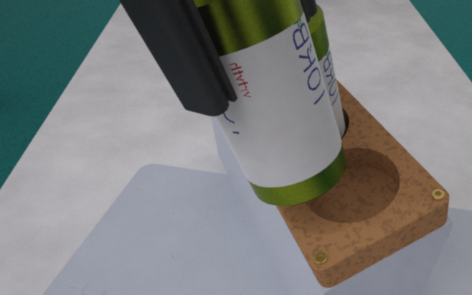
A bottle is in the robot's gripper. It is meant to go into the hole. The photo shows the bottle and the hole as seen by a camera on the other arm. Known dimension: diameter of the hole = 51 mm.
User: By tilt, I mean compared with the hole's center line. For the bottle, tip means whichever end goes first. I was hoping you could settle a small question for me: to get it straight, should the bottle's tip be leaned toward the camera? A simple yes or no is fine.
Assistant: No
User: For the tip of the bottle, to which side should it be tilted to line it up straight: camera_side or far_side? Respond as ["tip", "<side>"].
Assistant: ["tip", "far_side"]
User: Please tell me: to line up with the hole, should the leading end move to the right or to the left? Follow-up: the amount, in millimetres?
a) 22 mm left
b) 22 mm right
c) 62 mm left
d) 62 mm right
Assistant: b
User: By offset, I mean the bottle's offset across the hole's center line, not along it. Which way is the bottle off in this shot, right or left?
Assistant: It's off to the left.
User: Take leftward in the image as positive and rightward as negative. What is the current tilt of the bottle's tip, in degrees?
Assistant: -3°
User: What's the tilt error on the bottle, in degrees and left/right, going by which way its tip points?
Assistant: 3° right
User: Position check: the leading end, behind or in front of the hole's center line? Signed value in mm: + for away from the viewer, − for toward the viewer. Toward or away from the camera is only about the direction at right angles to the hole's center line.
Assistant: -8
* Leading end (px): (301, 176)
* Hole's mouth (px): (350, 182)
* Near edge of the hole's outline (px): (362, 220)
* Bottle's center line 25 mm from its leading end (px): (282, 129)
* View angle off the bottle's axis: 57°
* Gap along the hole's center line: 23 mm
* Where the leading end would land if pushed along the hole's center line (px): (312, 206)
